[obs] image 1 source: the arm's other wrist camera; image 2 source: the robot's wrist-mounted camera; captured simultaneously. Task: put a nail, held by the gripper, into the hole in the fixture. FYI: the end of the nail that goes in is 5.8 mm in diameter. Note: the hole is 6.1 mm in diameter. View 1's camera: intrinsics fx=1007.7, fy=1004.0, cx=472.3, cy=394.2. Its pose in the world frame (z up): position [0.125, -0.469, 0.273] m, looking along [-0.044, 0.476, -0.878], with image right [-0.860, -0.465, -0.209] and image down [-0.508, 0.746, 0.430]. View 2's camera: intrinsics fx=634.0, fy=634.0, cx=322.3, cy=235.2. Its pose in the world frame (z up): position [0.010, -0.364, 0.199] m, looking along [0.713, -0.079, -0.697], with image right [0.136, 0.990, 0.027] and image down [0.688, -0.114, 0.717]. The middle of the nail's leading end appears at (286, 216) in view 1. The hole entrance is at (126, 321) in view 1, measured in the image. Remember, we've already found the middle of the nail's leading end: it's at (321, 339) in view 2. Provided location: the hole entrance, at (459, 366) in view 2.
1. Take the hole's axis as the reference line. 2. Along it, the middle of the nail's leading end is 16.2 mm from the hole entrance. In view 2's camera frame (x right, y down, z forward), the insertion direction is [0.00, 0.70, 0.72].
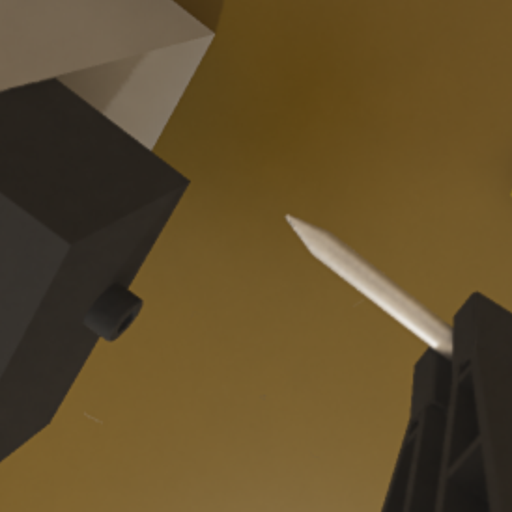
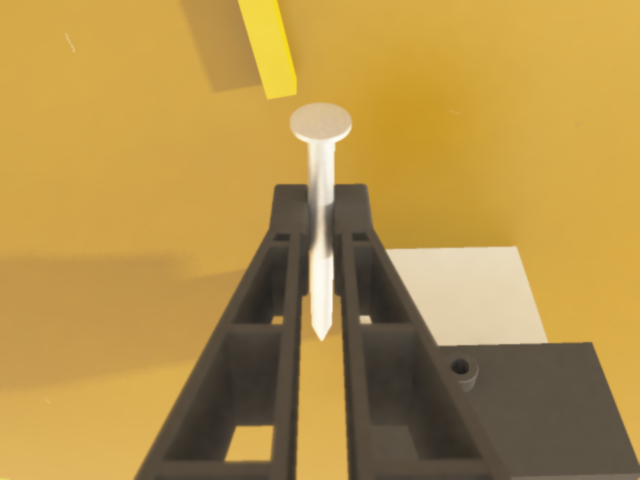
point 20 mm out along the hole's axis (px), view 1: (202, 377)
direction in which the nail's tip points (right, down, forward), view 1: [-0.79, -0.61, -0.10]
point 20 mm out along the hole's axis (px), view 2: (470, 329)
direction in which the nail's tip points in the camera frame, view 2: [0.00, 0.69, 0.73]
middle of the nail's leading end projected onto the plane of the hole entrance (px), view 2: (321, 369)
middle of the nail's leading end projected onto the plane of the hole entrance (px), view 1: (220, 164)
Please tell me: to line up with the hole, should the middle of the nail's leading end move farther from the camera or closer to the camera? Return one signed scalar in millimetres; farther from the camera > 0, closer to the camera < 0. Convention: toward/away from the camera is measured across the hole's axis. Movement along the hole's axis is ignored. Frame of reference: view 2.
9.4
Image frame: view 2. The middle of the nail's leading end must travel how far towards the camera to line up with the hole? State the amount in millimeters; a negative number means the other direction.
-9.4
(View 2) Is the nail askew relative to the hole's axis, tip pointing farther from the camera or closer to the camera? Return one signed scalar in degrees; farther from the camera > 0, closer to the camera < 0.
0.8
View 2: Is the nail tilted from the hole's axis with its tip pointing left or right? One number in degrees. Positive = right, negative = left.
-0.2
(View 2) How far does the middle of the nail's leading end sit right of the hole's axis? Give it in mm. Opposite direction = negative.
-42.9
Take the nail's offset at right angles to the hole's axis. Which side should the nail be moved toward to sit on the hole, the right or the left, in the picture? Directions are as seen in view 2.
right
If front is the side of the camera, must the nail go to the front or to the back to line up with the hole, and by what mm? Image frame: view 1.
To the back, 22.9 mm.
